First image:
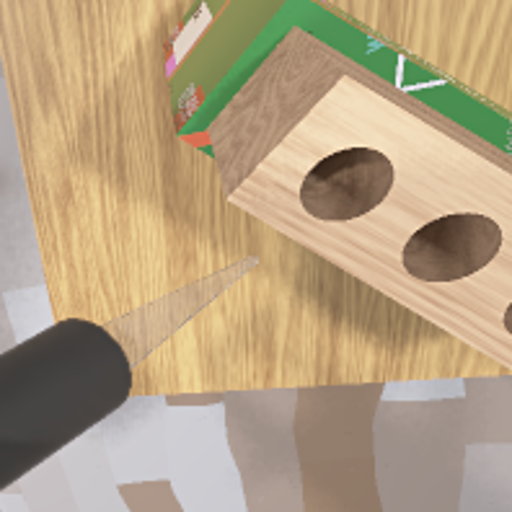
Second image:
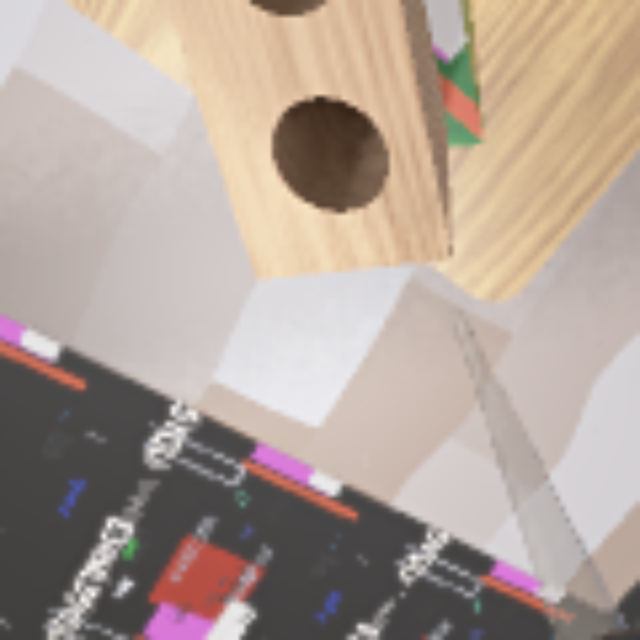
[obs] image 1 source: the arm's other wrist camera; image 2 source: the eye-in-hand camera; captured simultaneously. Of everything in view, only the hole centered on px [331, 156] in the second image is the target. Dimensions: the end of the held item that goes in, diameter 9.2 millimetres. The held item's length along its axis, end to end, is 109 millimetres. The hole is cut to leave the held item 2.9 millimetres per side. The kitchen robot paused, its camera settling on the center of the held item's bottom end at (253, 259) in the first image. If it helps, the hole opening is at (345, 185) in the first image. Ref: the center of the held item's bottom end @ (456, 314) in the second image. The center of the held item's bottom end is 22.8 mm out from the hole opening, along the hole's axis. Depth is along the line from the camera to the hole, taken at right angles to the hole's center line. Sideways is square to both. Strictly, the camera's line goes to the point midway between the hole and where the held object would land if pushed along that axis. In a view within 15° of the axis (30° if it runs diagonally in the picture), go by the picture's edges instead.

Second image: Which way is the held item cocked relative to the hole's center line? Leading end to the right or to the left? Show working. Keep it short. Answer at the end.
Leading end at (456, 314)
30 mm back along its center line: (541, 515)
If it were straight, that would be at (463, 446)
The difference has a component of 87.8 px to the right
At about 8.36 px/mm, that's 87.8 / 8.36 = 10.5 mm
Its back end leans asin(10.5 / 30) = 20° that way, so its leading end points to the left
Final answer: Left
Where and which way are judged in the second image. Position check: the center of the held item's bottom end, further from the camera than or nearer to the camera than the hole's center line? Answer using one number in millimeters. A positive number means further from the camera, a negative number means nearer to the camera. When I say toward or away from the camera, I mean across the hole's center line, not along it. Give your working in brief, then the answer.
The second image: leading end at (456, 314), hole at (331, 156)
The first image: leading end at (253, 259), hole at (345, 185)
Let g be the gap along the axis, d the offset away from the second image's camera, and s the offset to the right in the second image
s ≈ 16.3 mm
In the second image it looks 15.1 mm out along the axis: 0.4 g + 0.91 d - 0.09 s = 15.1
In the first image it looks 3.9 mm out along the axis: 0.43 g - 0.9 d + 0.09 s = 3.9
Solving: g = 22.8 mm, d = 8.2 mm
Final answer: +8.2
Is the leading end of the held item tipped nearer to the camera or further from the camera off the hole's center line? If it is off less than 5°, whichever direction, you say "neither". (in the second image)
Nearer
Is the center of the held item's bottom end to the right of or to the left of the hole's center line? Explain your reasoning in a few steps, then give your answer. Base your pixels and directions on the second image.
Leading end at (456, 314), hole at (331, 156)
Gap along the axis ≈ 22.8 mm
Pushed straight in, it lands at (453, 232)
Its miss has a component of 123.7 px to the right
Scale that way ≈ 7.58 px/mm
Offset = 123.7 / 7.58 = 16.3 mm
Final answer: Right
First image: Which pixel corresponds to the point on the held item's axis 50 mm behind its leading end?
(87, 364)
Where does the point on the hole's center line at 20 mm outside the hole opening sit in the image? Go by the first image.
(373, 227)
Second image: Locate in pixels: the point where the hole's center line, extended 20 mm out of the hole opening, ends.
(325, 226)
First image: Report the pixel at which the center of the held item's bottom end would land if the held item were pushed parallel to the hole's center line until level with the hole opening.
(239, 211)
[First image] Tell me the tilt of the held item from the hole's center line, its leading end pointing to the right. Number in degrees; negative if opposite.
+26
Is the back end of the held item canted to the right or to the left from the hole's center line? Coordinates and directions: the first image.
Left
